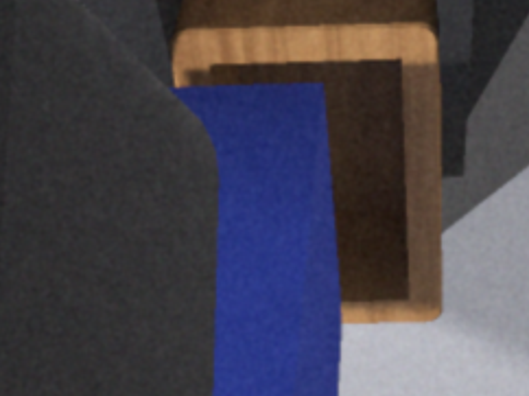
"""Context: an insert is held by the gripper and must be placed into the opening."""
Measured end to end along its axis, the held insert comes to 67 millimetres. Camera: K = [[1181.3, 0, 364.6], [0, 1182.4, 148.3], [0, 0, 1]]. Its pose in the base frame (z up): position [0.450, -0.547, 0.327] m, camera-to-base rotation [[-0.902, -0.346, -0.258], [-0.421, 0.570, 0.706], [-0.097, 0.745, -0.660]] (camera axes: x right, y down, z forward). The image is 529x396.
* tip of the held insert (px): (243, 214)
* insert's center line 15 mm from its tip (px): (228, 300)
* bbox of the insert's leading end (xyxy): [129, 82, 342, 327]
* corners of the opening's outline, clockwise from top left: (208, 64), (401, 58), (410, 300), (242, 304)
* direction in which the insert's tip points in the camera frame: [0.02, -0.57, 0.82]
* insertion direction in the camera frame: [0.02, -0.57, 0.82]
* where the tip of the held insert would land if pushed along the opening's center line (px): (246, 195)
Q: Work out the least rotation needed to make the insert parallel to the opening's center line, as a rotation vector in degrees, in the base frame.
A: [0, 0, 0]
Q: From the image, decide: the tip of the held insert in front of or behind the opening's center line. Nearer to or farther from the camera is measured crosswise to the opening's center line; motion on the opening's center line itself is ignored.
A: behind
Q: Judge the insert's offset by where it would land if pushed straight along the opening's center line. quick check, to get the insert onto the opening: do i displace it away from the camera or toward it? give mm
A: toward the camera, 2.1 mm
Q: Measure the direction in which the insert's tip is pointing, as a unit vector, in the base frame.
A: [-0.03, 0.24, -0.97]
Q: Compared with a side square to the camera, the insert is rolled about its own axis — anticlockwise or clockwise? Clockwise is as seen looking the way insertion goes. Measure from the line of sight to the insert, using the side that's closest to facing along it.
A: anticlockwise
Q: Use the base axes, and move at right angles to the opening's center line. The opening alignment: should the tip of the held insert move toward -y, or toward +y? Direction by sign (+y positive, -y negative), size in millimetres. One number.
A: -4.4
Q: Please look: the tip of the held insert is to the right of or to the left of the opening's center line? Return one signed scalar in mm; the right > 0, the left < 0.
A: -8.3
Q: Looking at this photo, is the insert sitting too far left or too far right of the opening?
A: It's sitting too far left.
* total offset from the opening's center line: 8.5 mm
